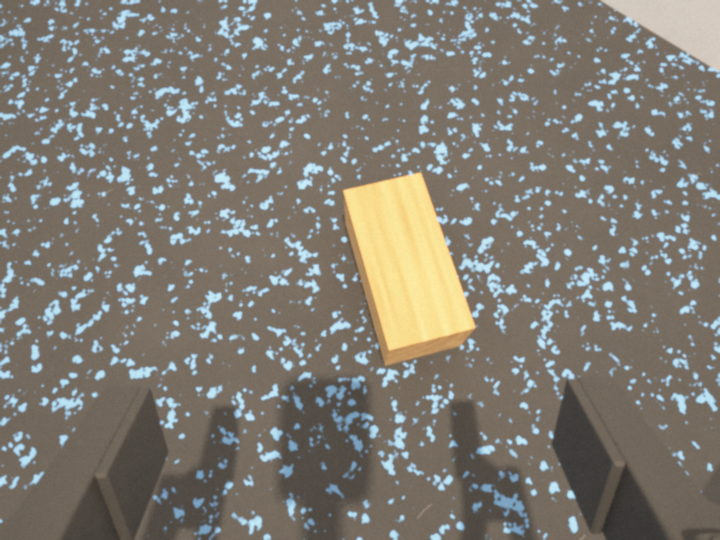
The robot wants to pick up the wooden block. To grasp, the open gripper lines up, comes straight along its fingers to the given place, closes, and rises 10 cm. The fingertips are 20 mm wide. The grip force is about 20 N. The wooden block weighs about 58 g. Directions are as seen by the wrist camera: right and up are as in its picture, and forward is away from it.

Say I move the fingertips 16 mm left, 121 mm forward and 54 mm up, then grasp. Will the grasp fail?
Yes

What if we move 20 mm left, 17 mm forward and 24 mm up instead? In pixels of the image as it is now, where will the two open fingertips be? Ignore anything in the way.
(109, 307) and (456, 300)

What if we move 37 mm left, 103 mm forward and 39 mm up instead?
(168, 257) and (377, 253)

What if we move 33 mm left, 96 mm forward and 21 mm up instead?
(172, 300) and (388, 296)

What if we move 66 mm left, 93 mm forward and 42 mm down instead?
(87, 457) and (306, 452)
